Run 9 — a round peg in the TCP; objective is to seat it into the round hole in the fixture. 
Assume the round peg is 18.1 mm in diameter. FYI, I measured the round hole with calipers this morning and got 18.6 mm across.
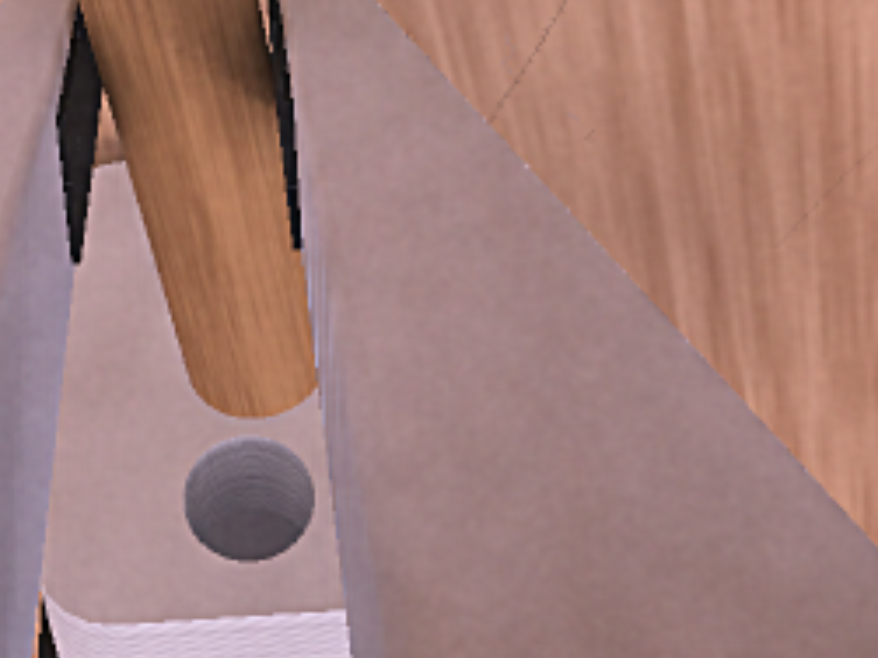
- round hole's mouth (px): (248, 496)
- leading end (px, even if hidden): (260, 364)
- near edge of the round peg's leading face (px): (264, 413)
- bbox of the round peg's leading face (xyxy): [205, 317, 316, 413]
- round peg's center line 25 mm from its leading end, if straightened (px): (252, 237)
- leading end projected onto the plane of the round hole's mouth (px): (271, 515)
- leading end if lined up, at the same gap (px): (235, 345)
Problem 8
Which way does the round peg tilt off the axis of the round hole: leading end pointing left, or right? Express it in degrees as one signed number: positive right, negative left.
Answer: 6
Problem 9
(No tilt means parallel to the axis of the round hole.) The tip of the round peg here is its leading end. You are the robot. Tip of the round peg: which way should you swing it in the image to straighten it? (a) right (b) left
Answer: b
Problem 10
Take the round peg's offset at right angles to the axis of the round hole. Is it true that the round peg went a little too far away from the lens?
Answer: No
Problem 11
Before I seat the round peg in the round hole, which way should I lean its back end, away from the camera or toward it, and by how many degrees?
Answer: Toward the camera, by 4 degrees.
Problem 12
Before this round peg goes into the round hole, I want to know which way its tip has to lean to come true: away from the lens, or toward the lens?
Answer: Away from the lens
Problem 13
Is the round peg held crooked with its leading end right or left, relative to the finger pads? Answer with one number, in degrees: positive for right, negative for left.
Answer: 6
